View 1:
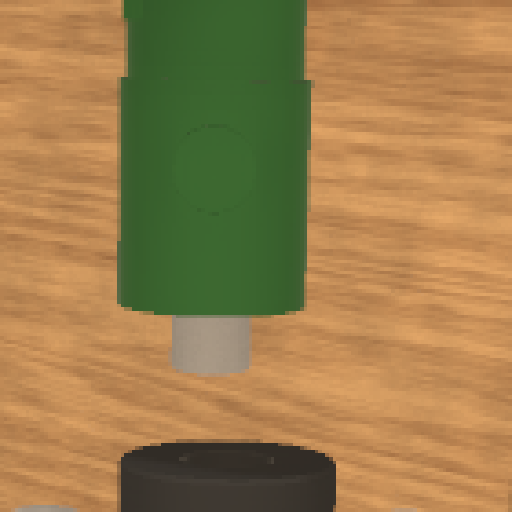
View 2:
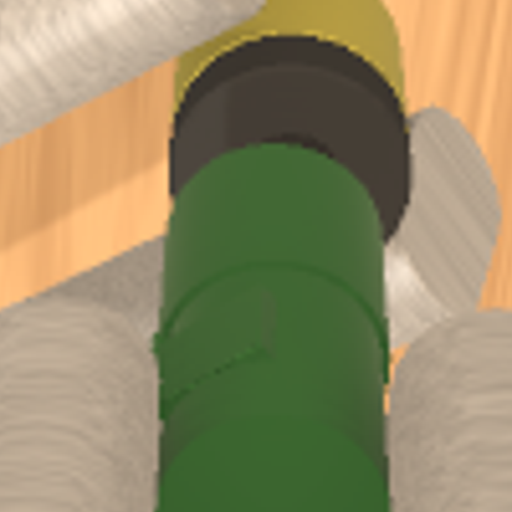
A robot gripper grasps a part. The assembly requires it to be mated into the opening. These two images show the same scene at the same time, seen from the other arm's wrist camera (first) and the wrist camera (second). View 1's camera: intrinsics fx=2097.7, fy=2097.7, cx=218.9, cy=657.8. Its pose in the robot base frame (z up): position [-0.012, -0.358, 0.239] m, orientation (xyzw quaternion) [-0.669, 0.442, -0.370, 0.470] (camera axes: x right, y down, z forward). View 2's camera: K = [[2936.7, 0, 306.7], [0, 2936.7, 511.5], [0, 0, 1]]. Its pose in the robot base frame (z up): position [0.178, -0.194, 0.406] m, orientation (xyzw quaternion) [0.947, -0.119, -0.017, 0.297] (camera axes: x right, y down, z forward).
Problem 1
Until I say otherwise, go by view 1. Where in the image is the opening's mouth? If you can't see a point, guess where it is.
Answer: [228, 458]
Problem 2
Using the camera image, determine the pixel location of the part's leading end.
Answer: [210, 368]
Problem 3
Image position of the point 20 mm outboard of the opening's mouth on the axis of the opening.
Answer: [232, 225]
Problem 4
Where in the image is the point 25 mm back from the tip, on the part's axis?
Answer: [215, 65]
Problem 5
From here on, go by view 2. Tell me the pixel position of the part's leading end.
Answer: [273, 211]
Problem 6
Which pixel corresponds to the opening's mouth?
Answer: [290, 180]
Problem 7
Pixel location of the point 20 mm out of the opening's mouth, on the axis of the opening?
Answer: [291, 299]
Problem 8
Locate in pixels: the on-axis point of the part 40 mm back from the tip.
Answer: [273, 486]
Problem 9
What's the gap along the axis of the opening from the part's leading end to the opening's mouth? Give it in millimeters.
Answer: 7.9 mm
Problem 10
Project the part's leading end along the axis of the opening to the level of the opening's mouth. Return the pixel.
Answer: [274, 166]
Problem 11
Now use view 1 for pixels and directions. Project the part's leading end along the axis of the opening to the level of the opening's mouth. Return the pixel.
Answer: [208, 459]
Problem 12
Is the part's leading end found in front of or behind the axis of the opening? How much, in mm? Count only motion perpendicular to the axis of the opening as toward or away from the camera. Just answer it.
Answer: In front, 0.4 mm
